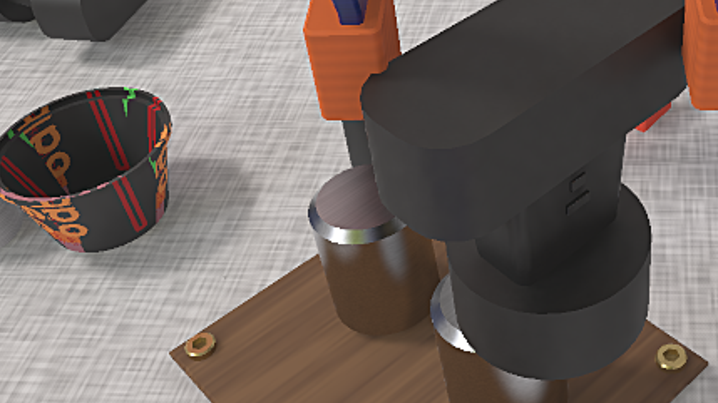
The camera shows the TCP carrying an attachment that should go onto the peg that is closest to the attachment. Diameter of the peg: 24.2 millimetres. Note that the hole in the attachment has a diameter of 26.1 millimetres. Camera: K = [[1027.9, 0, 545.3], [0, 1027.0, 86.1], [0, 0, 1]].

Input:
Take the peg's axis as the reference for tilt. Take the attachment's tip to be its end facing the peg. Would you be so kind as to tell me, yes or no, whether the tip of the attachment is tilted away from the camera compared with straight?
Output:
Yes
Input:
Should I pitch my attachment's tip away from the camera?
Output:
No.
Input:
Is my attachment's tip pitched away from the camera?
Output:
Yes.
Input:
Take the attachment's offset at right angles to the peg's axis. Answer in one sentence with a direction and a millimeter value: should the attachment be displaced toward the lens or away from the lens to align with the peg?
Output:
It should be displaced 5.7 mm away from the lens.
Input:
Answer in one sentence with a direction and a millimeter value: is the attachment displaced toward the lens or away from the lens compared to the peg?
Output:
It is displaced 5.7 mm toward the lens.
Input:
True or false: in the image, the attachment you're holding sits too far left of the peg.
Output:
False
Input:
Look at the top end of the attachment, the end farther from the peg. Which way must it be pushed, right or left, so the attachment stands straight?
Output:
Left
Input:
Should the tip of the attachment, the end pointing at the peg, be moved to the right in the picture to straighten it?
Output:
Yes
